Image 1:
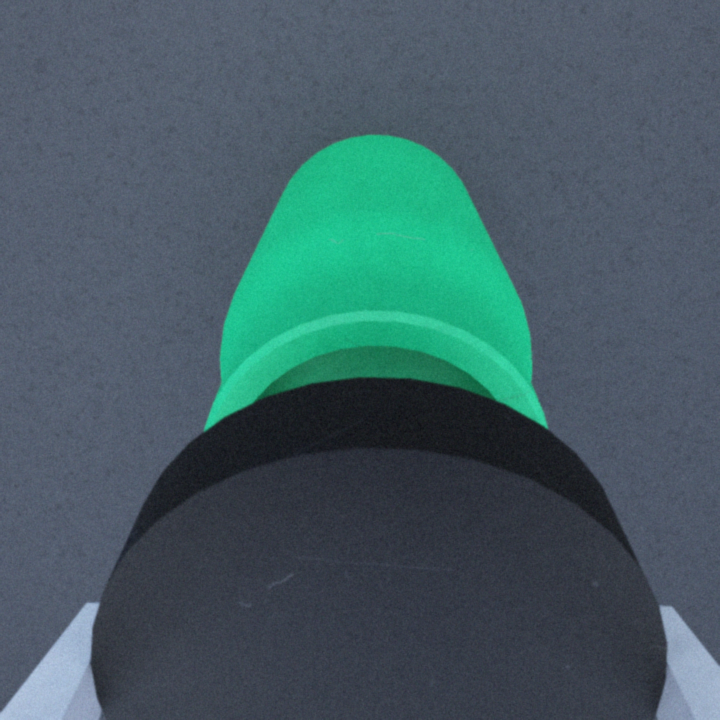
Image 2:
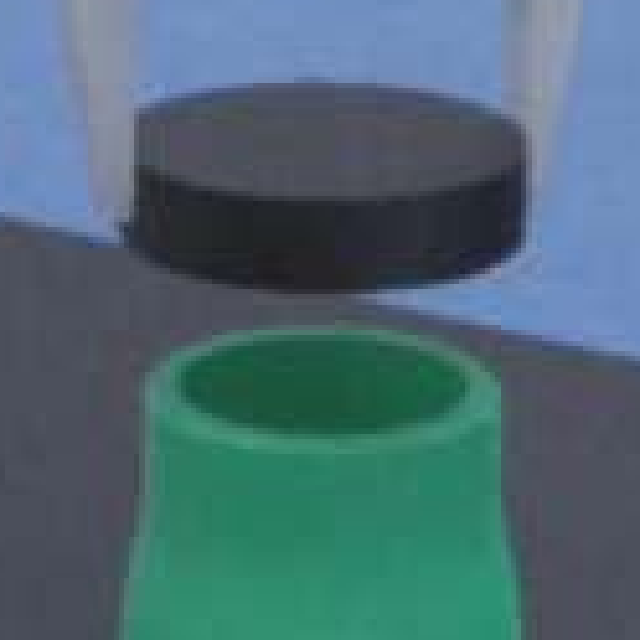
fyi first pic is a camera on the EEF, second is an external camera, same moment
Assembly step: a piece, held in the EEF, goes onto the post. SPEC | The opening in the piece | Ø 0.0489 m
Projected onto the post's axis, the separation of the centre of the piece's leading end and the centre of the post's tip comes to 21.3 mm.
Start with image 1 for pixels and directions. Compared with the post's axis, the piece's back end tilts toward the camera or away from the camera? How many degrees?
0°
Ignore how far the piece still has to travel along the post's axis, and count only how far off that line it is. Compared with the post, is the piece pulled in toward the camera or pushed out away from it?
Pushed out
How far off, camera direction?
0.6 mm too far from the camera.
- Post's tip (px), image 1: [375, 476]
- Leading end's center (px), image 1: [376, 593]
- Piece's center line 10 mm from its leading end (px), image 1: [376, 667]
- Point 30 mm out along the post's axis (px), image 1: [376, 652]
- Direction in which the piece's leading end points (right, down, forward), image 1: [0.02, -0.44, 0.90]
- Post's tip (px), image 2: [323, 383]
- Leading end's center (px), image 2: [323, 229]
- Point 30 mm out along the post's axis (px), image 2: [325, 167]
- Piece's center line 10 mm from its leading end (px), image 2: [323, 156]
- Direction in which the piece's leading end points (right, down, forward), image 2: [-0.04, 0.92, 0.38]
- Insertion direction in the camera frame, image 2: [-0.04, 0.92, 0.38]
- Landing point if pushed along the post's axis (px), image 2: [321, 381]
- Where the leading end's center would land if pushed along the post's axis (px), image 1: [375, 480]
